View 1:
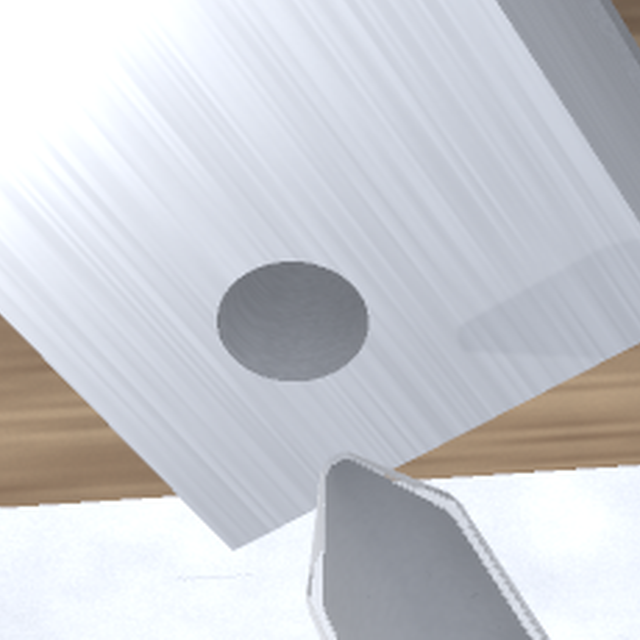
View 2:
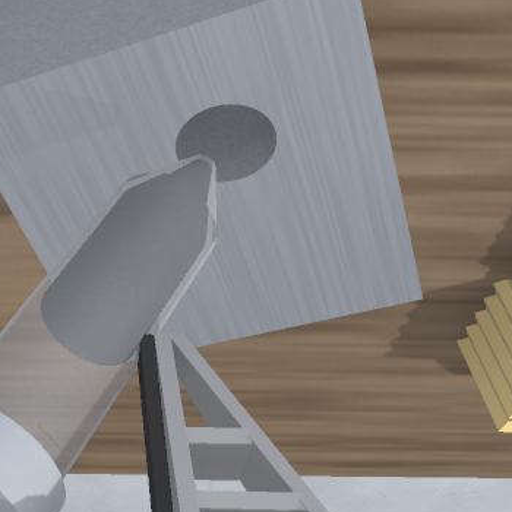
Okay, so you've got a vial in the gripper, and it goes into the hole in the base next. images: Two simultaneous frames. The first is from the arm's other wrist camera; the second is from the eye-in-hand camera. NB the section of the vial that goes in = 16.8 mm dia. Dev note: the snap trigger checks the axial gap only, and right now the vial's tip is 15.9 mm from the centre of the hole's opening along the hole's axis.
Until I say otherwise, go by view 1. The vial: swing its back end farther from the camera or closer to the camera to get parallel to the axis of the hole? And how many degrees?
9° farther
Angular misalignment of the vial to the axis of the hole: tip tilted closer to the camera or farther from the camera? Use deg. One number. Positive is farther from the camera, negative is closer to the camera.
9
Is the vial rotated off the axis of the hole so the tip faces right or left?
Left
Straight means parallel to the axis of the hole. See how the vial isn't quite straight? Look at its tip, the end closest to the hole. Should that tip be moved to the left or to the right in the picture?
Right
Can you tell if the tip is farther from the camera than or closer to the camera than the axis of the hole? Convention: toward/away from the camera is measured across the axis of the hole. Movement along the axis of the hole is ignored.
Farther
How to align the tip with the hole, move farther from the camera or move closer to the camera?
Closer
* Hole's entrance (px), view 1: (293, 322)
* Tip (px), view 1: (339, 469)
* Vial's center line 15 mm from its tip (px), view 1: (390, 562)
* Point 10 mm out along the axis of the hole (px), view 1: (276, 380)
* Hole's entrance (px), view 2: (225, 144)
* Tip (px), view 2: (203, 165)
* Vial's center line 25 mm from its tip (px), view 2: (134, 260)
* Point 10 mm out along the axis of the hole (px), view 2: (231, 182)
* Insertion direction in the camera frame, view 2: [0.07, -0.71, 0.70]
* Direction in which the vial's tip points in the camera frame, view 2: [0.52, -0.59, 0.61]
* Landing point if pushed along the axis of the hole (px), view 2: (195, 105)
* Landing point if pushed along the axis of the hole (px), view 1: (359, 370)
